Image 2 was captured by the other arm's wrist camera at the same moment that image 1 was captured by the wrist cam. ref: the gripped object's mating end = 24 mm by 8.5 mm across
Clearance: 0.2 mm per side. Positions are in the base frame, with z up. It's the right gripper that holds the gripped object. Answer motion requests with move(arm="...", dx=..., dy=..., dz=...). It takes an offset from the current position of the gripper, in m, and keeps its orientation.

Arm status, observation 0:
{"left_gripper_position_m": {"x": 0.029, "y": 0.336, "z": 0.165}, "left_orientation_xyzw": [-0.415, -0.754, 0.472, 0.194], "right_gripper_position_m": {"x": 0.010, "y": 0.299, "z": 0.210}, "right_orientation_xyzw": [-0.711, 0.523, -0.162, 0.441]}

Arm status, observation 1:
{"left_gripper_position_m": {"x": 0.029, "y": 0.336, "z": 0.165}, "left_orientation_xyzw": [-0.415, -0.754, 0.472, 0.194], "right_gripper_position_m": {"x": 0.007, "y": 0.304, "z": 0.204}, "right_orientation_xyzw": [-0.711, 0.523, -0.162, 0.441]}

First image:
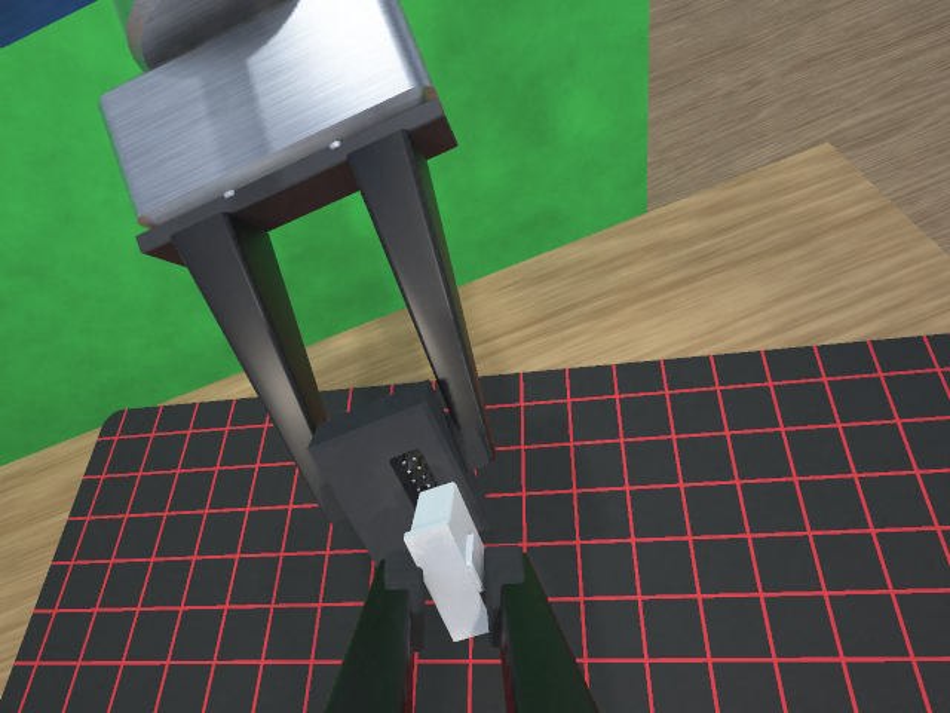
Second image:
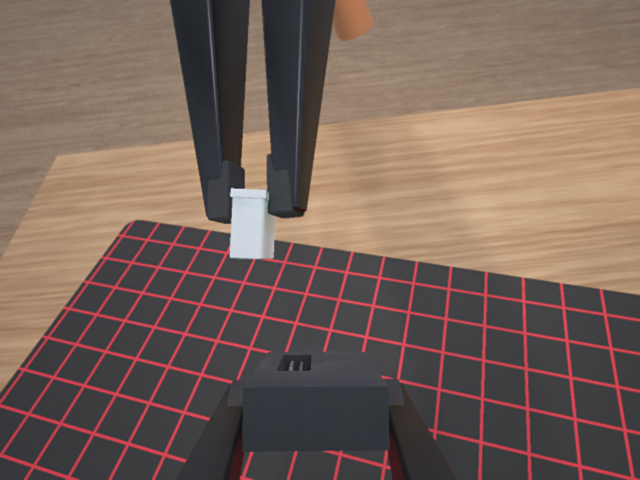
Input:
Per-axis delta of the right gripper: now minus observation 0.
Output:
{"x": -0.003, "y": 0.005, "z": -0.006}
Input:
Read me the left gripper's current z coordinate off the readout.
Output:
0.165
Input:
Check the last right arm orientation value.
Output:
[-0.711, 0.523, -0.162, 0.441]
